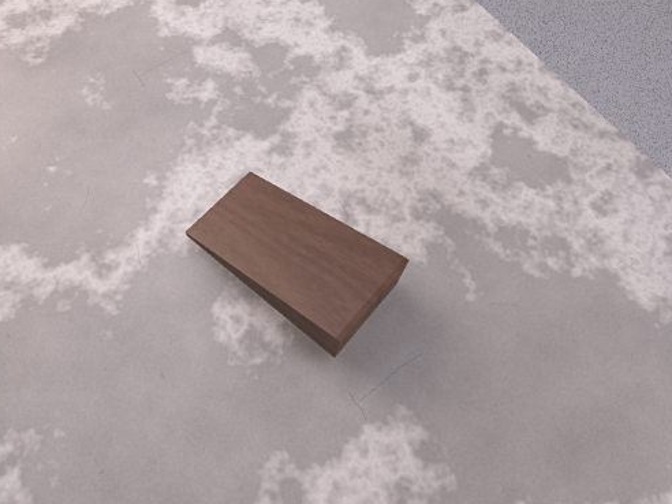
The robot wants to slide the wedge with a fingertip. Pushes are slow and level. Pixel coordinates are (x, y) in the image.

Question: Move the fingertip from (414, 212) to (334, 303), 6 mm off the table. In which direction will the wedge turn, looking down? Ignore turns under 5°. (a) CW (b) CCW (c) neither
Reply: a
